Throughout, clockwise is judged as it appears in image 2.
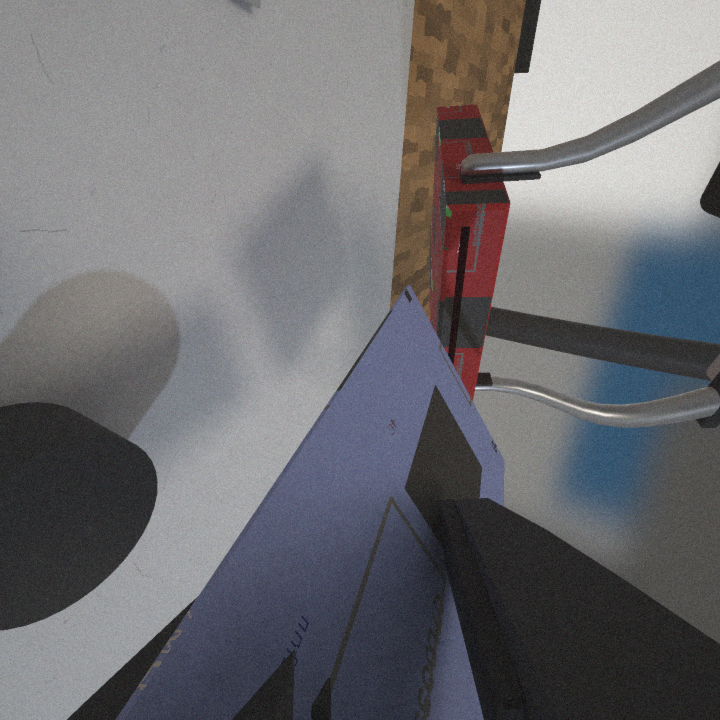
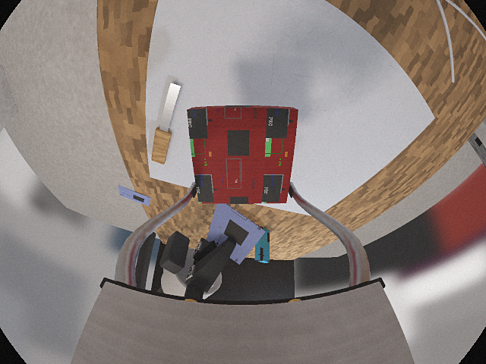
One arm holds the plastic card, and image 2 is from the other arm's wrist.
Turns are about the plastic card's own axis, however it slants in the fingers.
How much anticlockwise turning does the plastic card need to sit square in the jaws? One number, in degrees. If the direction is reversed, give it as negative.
26

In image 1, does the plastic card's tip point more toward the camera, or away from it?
Away
